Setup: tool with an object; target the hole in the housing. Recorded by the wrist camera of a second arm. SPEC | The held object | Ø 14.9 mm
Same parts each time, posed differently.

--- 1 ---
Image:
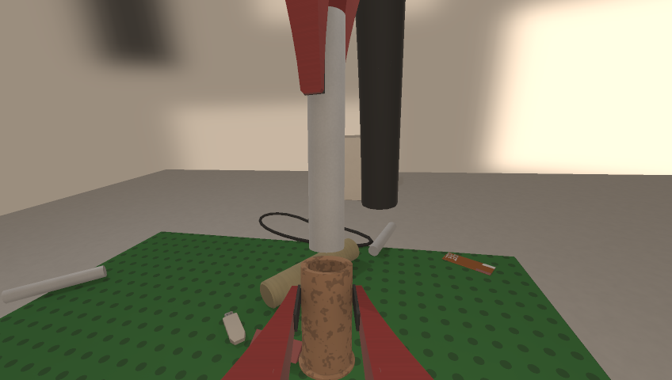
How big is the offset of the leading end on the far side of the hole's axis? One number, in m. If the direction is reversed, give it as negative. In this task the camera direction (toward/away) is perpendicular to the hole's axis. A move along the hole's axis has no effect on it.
0.000
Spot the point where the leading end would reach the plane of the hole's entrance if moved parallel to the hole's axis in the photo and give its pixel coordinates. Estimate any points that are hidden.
(326, 264)

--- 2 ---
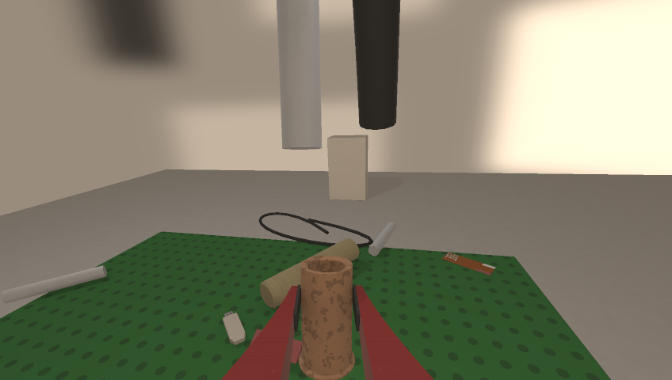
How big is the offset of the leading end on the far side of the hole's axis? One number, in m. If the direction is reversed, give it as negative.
-0.007
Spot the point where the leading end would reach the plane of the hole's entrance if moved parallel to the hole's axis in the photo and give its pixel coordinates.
(304, 270)

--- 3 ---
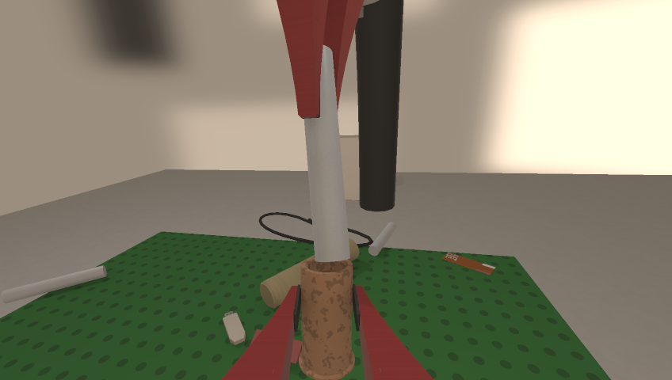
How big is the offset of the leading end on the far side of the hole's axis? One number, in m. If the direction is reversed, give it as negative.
-0.001
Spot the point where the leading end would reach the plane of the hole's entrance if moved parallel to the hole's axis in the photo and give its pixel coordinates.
(332, 264)

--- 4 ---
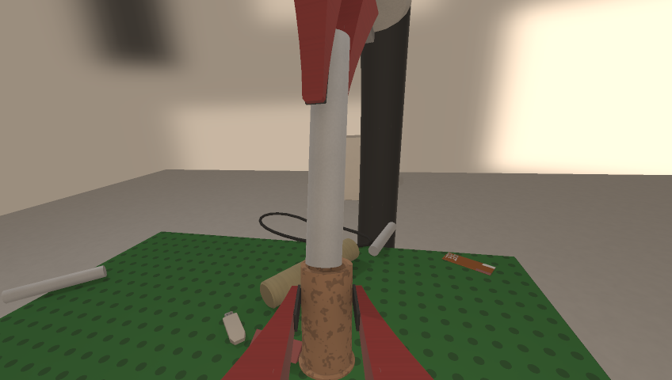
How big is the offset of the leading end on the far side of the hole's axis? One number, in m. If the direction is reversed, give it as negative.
-0.005
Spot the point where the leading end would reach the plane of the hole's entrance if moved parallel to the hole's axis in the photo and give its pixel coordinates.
(323, 268)

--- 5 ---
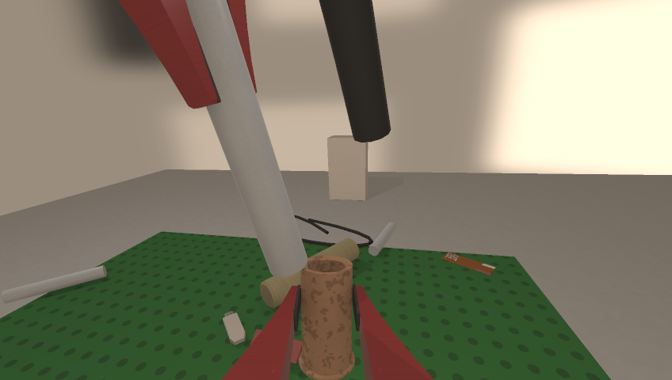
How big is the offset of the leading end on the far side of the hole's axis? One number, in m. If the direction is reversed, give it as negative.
-0.011
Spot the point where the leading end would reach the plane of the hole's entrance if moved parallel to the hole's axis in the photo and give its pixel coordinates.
(289, 274)

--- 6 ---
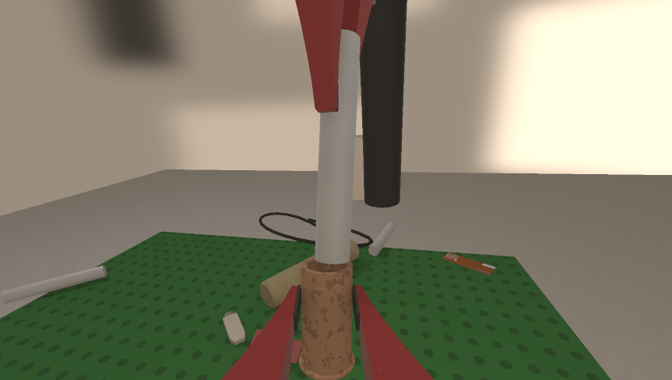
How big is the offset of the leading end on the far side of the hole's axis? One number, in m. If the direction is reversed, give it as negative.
0.000
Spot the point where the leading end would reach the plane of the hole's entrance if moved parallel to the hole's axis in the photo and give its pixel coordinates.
(332, 263)

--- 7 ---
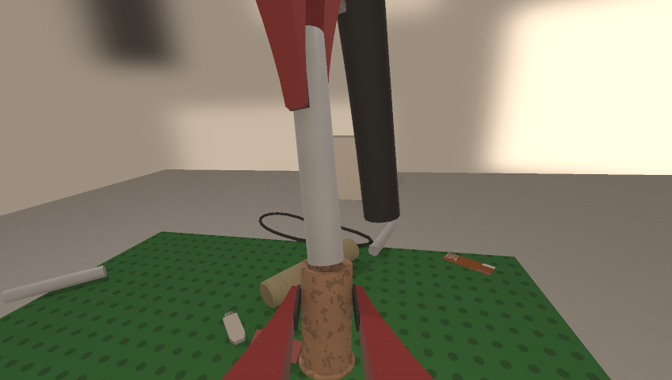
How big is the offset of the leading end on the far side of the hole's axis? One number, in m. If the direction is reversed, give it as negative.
-0.003
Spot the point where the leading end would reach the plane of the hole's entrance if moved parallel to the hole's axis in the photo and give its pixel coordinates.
(325, 266)

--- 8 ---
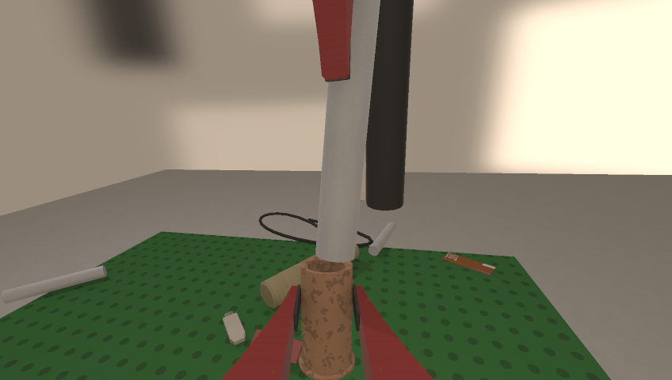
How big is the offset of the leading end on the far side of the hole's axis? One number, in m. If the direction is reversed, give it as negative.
-0.012
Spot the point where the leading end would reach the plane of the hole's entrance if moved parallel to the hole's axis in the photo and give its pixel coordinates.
(335, 275)
